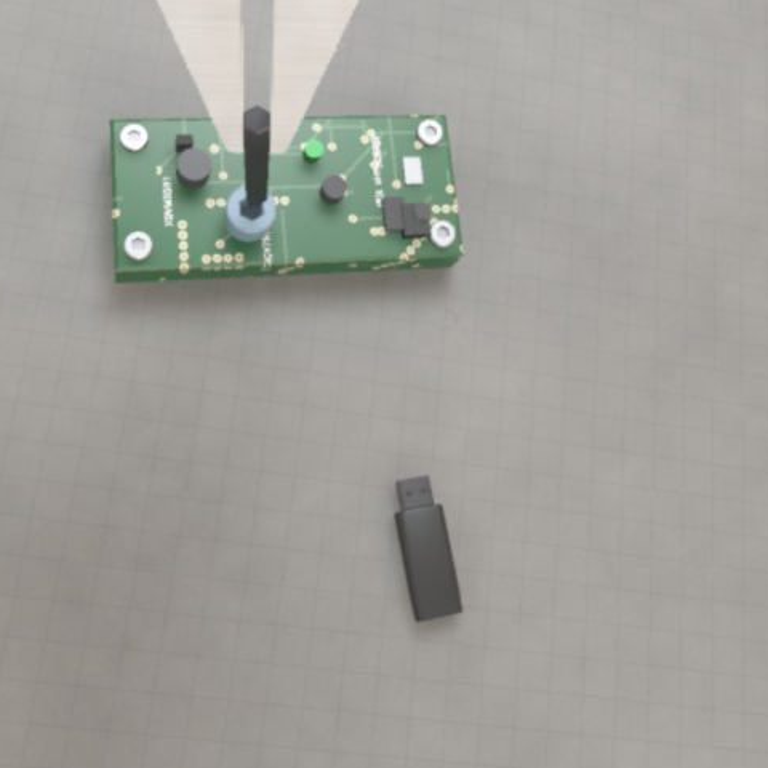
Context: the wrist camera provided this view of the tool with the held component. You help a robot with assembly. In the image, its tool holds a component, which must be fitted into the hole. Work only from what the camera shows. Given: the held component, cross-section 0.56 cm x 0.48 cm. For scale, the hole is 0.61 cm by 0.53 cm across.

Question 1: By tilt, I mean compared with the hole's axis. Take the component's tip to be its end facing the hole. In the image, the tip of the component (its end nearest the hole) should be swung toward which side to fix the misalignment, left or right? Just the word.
left

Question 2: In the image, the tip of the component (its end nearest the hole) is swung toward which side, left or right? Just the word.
right

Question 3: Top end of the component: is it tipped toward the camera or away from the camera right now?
toward

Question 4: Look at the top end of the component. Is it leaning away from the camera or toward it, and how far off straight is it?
Toward the camera, 5 degrees

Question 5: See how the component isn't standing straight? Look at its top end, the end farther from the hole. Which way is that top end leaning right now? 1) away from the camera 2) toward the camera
2
